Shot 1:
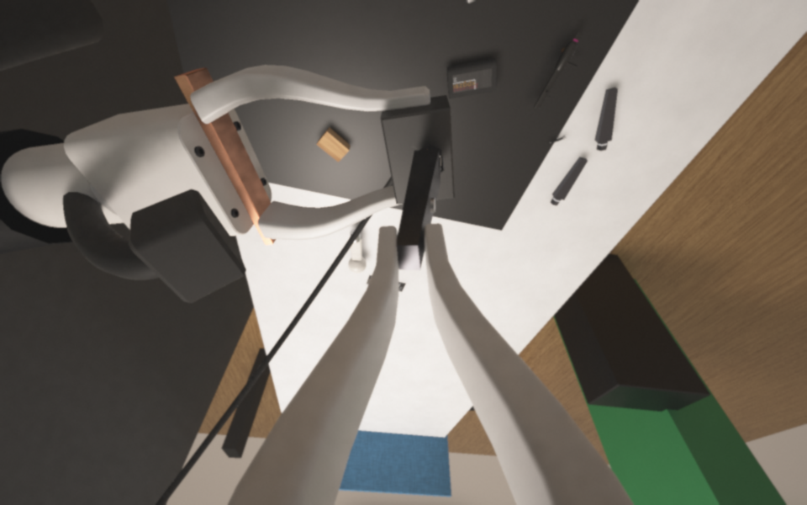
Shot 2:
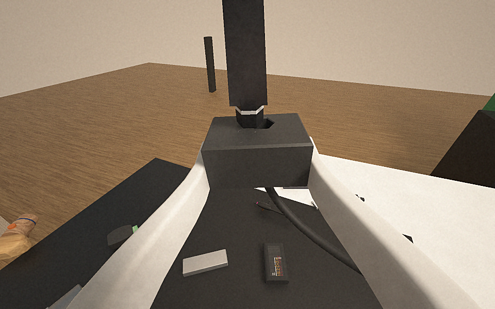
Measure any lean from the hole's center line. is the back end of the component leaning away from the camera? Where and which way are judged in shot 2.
no
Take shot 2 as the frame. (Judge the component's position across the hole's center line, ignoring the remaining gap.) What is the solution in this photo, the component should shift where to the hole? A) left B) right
B
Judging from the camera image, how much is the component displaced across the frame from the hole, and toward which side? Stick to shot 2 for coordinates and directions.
5 mm toward the left
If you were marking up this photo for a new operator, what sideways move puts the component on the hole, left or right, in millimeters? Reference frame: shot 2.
Right, 5 mm
